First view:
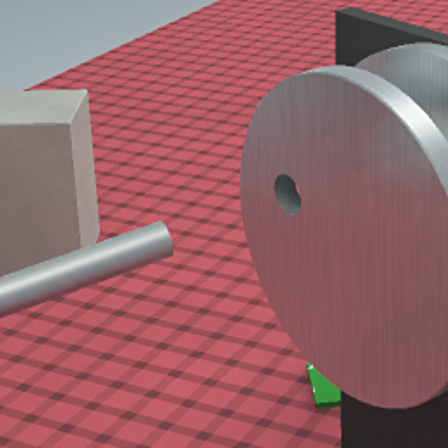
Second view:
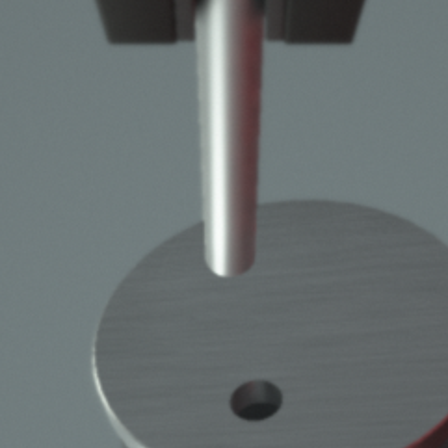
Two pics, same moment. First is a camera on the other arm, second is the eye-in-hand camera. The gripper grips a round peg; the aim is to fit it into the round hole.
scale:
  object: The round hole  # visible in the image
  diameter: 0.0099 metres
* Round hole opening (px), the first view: (287, 194)
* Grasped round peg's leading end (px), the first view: (166, 238)
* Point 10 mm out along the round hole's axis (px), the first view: (252, 206)
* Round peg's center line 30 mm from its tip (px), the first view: (29, 287)
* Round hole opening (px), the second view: (256, 400)
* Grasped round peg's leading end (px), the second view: (230, 256)
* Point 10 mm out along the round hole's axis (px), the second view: (249, 363)
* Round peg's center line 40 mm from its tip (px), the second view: (230, 67)
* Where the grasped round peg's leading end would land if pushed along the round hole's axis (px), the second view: (255, 394)
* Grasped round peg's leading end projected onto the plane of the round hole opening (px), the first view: (291, 195)

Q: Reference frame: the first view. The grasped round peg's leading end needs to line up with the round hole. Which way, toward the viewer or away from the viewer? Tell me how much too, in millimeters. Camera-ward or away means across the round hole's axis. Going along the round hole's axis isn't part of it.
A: Away, 1.3 mm

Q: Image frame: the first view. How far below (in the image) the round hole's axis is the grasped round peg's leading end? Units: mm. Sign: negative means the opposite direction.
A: 0.5

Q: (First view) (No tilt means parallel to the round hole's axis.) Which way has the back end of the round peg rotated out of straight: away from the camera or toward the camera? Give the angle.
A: Away from the camera, 16°

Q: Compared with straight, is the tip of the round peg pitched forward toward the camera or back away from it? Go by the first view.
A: The tip is pitched forward toward the camera.

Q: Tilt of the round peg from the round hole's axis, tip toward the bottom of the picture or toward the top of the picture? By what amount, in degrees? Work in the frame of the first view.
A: Up, 1°

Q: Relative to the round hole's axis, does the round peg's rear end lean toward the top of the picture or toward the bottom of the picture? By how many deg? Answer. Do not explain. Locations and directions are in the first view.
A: Down, 1°
